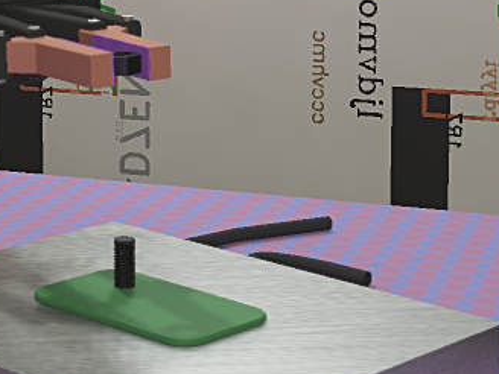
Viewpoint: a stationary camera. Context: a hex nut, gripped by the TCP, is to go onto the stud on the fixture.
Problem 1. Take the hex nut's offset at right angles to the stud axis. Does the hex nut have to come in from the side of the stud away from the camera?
Yes
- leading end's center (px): (121, 72)
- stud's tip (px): (124, 238)
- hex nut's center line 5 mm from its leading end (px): (120, 58)
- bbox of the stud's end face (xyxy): [113, 235, 135, 241]
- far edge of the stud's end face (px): (124, 235)
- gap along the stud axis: 59.2 mm
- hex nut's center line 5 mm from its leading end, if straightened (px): (121, 58)
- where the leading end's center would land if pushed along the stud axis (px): (121, 236)
